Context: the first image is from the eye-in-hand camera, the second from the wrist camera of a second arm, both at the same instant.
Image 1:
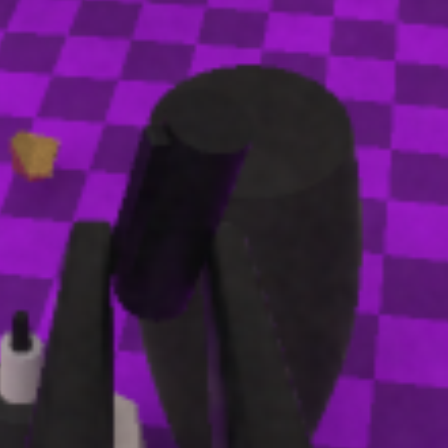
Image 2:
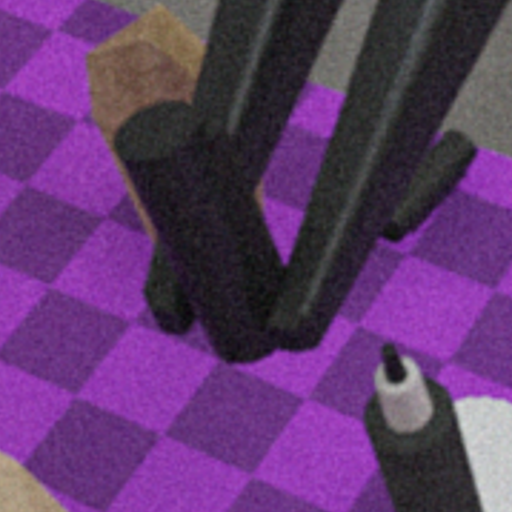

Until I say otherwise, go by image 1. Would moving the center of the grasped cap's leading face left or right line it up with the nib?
left
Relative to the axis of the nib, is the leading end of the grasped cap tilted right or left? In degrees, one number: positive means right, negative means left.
-8
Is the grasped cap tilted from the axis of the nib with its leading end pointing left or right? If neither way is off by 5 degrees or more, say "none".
left
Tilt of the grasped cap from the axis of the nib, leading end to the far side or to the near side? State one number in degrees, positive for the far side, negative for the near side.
8
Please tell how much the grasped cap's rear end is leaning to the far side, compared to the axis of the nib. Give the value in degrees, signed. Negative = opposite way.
-8
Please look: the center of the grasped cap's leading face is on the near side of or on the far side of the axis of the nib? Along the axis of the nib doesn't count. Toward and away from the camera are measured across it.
far side
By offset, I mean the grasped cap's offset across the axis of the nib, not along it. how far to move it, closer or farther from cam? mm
closer, 3.4 mm
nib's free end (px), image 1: (20, 315)
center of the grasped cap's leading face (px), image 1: (151, 291)
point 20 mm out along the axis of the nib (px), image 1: (20, 205)
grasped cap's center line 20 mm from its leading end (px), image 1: (183, 198)
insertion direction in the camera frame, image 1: [-0.03, 0.75, 0.66]
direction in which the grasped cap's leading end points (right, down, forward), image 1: [-0.16, 0.63, 0.76]
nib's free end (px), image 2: (388, 349)
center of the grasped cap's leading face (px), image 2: (251, 337)
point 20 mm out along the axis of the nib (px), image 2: (357, 254)
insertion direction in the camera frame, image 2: [0.16, 0.42, 0.89]
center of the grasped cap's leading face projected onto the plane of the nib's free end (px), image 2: (256, 348)
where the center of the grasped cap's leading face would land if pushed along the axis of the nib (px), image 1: (149, 304)
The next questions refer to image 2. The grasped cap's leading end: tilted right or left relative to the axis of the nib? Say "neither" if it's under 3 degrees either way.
neither
